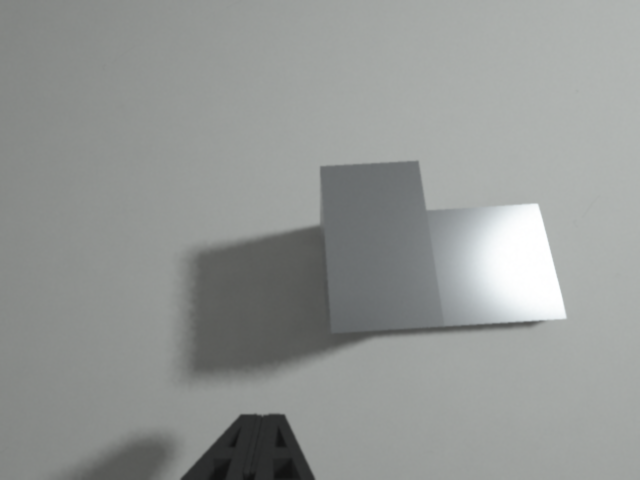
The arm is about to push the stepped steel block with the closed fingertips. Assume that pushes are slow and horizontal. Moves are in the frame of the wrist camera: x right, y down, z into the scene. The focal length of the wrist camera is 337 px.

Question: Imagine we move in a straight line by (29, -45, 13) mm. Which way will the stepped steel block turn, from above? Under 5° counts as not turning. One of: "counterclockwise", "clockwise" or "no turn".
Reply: clockwise
